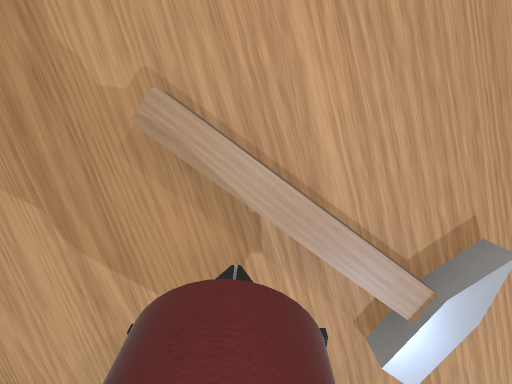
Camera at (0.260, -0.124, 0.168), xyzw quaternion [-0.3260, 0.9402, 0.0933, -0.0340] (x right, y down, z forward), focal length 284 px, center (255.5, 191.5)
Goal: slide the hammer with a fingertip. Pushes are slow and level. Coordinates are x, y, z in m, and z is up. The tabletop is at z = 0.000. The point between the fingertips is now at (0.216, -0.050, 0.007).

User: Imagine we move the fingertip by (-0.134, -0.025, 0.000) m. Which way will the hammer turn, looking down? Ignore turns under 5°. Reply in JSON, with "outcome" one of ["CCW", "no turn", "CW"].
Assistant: {"outcome": "CCW"}
